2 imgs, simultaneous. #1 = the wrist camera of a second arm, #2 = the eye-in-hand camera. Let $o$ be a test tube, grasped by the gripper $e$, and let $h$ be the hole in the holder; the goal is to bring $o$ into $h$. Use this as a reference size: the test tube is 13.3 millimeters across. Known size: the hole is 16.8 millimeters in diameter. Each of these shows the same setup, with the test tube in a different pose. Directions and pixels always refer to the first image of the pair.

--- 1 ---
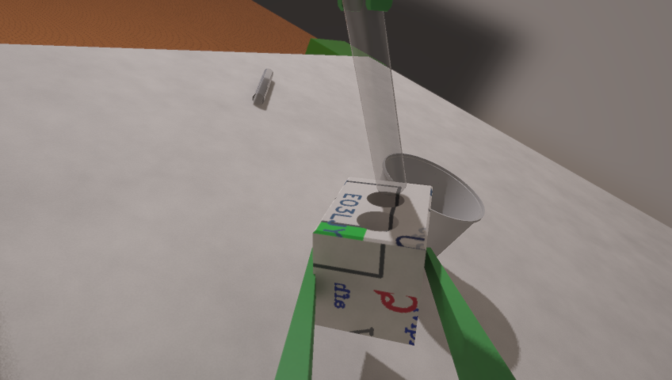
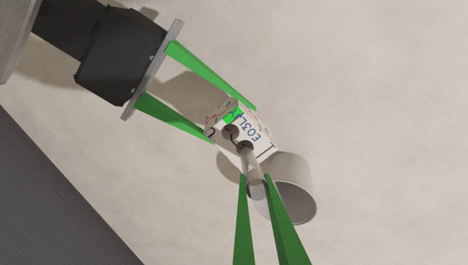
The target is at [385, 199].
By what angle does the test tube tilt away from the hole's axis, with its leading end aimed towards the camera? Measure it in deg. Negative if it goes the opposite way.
-12

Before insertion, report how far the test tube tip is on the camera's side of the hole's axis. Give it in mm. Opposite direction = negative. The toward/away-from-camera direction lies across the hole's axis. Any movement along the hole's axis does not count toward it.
-4.4

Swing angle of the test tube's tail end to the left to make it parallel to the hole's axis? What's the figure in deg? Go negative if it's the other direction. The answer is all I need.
-11

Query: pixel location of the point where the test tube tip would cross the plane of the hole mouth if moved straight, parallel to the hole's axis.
[391, 195]

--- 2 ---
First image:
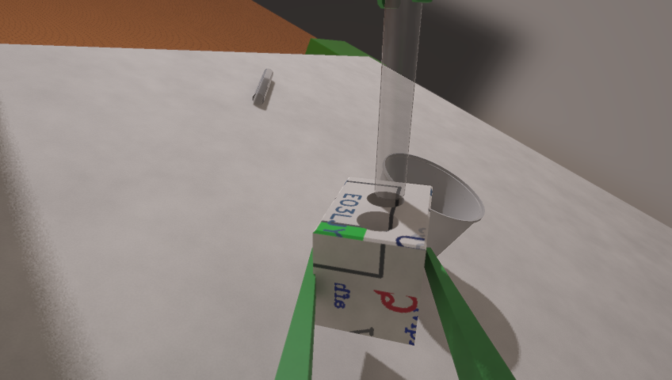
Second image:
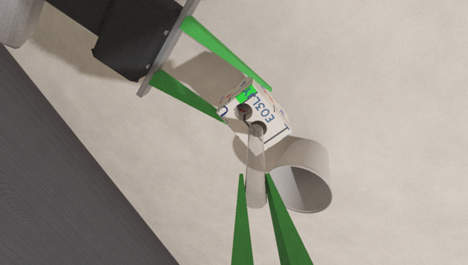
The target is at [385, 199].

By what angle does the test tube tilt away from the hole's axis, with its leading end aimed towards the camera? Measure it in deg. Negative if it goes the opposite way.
0

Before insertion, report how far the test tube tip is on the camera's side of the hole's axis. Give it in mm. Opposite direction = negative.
1.2

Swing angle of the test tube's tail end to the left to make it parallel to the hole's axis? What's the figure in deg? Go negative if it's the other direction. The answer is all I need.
0

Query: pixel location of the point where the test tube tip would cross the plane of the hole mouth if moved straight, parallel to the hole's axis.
[388, 200]

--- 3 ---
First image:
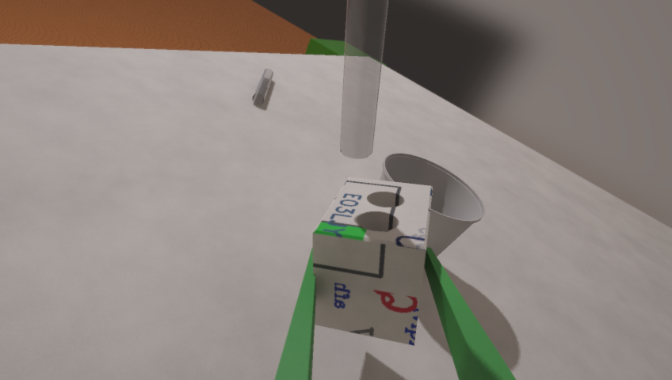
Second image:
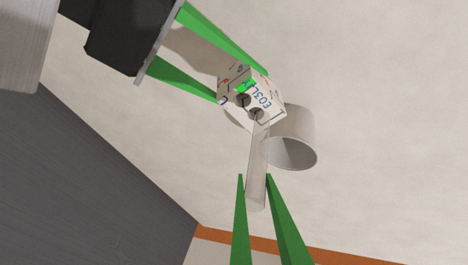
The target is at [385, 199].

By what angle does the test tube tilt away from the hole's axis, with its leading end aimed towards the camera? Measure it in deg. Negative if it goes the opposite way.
-10

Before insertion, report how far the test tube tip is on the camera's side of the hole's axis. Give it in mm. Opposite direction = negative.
7.9

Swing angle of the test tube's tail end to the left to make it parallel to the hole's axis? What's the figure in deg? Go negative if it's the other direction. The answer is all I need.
3

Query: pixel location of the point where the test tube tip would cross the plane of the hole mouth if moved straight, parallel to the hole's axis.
[354, 205]

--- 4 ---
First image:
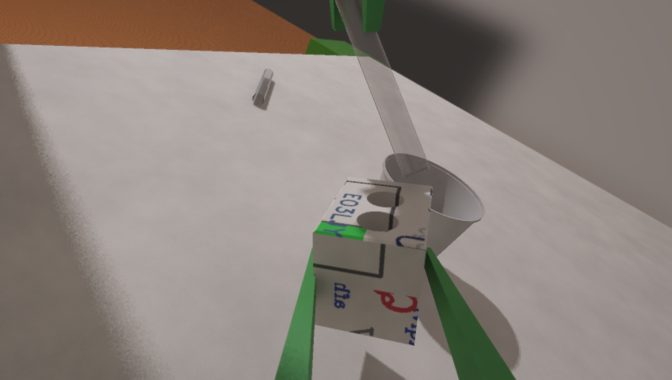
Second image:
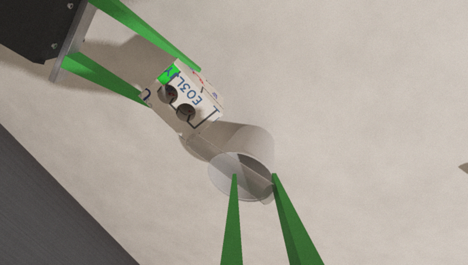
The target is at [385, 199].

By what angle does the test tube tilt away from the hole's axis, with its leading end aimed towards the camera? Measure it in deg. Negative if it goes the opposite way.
23

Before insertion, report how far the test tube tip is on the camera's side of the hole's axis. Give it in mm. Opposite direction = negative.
-20.6

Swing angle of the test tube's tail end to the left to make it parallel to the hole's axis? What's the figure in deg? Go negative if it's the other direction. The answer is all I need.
-26

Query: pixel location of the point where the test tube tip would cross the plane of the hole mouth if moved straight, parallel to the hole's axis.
[415, 184]

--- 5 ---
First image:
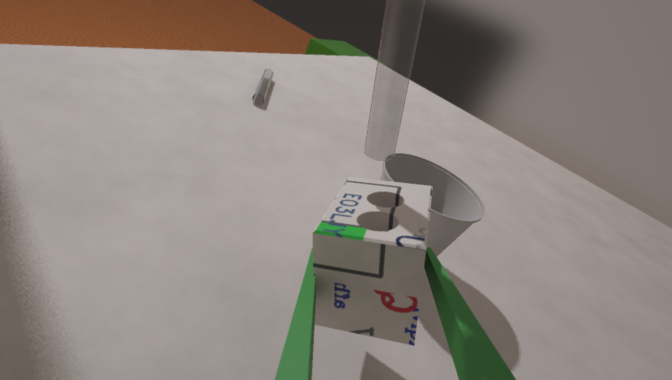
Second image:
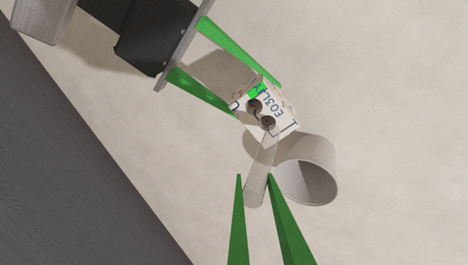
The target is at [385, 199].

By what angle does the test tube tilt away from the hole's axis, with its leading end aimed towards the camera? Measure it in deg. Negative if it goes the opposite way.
-7

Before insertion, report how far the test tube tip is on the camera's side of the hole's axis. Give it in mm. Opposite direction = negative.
-3.0

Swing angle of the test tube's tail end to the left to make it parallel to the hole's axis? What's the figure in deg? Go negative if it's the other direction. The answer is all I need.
6

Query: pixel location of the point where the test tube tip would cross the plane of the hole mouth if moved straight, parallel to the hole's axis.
[376, 195]
